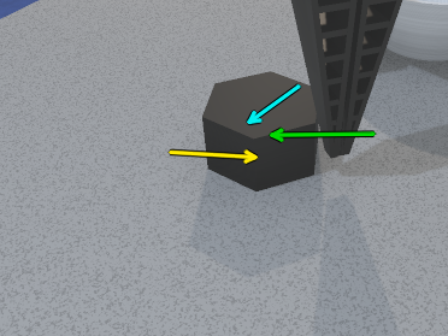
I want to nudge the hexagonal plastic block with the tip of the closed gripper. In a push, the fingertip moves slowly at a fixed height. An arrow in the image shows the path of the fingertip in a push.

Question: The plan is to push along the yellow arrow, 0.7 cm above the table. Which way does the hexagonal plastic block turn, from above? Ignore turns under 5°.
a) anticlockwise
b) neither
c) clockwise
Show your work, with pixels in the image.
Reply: The push goes from [170, 152] to [255, 157].
In the image, it goes mostly right.
The center of mass is at [263, 128]. Projected to the push's height, it's at [264, 144].
The push's line passes below the center of mass.
Pushing right, below the center of mass, turns it counterclockwise.
Answer: a
